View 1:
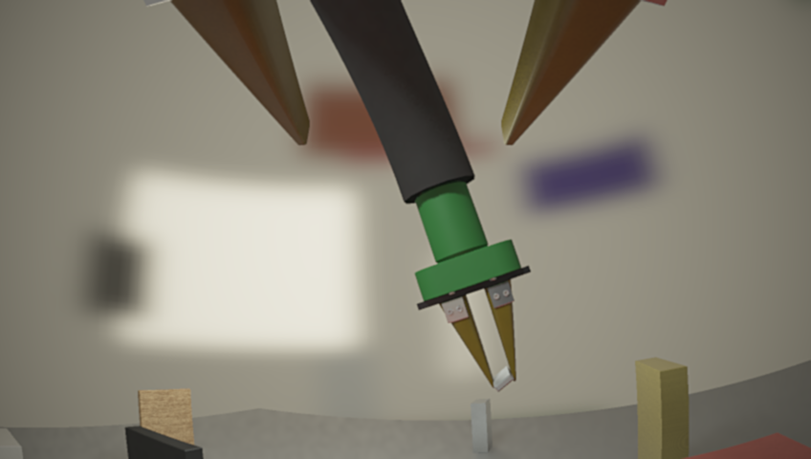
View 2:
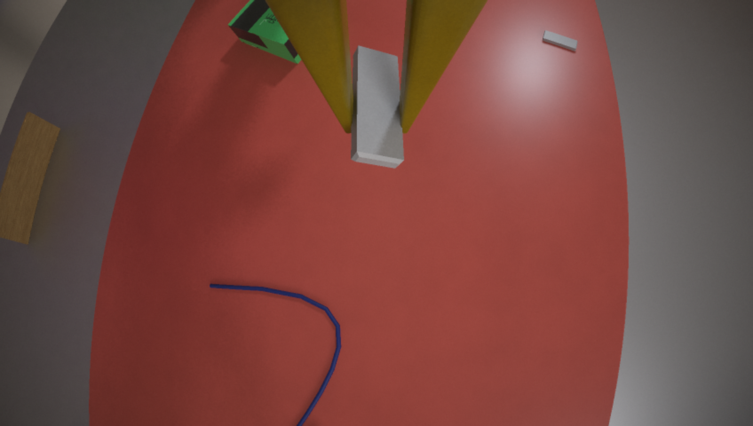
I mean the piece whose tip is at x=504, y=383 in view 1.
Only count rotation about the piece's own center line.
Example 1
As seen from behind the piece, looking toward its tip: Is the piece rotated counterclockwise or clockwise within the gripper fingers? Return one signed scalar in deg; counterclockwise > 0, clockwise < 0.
-23

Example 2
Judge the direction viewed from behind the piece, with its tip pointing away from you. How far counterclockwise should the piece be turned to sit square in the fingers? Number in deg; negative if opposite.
+23

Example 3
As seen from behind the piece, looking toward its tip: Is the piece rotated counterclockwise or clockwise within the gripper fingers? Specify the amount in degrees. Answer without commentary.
clockwise, 23°

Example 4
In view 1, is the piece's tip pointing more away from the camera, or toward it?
toward

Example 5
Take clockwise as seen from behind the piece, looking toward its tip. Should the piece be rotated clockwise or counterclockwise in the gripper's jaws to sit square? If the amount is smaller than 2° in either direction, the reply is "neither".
counterclockwise
